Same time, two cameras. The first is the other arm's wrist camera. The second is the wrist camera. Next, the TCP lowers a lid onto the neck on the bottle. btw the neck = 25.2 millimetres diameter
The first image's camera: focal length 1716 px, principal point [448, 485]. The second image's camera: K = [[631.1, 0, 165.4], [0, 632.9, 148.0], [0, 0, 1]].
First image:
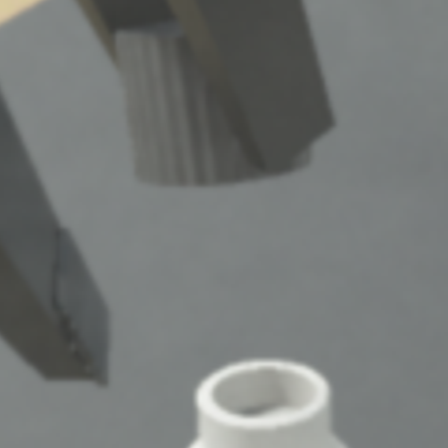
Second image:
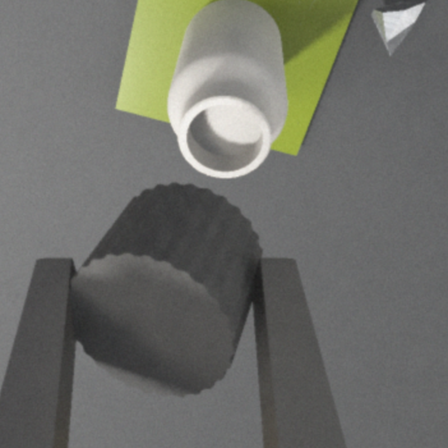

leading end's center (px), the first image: [225, 168]
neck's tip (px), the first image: [264, 392]
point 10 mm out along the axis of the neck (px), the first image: [262, 345]
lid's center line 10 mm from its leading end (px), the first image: [218, 112]
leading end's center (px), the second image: [188, 249]
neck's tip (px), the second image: [224, 139]
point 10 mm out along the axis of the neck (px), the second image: [222, 158]
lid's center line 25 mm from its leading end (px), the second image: [146, 328]
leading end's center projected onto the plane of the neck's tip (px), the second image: [202, 145]
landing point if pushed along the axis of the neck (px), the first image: [236, 384]
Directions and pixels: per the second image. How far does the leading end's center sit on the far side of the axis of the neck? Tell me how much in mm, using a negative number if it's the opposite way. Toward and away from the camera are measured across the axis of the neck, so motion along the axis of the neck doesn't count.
2.6
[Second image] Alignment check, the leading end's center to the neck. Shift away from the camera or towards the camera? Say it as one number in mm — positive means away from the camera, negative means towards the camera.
-2.6
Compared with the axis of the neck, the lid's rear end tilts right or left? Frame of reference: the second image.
left
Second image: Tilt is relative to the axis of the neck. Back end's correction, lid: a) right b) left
a
